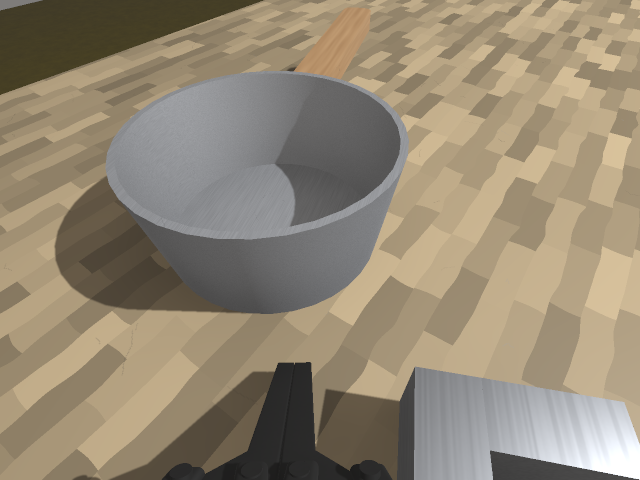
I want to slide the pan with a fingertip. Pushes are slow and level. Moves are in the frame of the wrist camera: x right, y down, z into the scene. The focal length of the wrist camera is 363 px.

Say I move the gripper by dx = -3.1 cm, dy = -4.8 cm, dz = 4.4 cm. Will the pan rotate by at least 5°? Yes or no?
Yes

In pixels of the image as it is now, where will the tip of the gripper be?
(238, 254)

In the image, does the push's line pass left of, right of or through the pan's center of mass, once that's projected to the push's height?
Left of it
